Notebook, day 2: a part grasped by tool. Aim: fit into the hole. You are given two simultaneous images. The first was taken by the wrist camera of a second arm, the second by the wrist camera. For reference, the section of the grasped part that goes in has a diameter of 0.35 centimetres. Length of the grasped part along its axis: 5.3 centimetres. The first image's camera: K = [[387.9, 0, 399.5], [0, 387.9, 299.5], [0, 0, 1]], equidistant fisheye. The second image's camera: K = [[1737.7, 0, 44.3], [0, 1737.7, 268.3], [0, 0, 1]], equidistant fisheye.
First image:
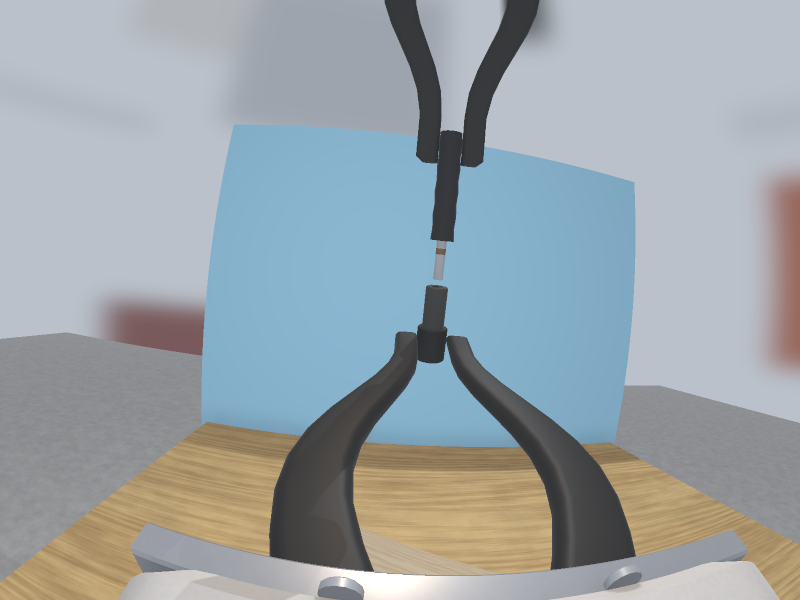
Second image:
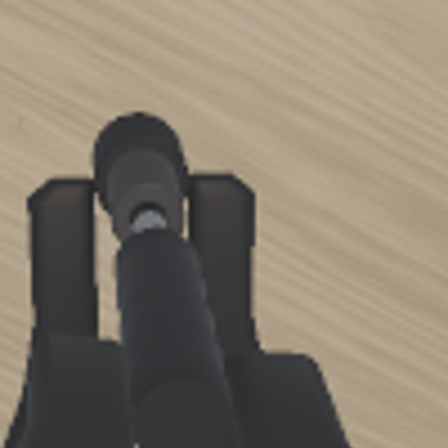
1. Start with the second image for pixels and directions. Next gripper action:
It's lined up and straight, so slide it straight in.
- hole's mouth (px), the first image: (437, 286)
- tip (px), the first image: (437, 279)
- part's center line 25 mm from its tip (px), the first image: (444, 209)
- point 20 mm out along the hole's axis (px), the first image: (442, 231)
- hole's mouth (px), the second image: (148, 220)
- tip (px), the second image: (149, 227)
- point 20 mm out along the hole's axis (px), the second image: (158, 279)
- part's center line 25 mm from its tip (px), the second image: (162, 305)
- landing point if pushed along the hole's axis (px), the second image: (148, 220)
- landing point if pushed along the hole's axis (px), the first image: (437, 286)
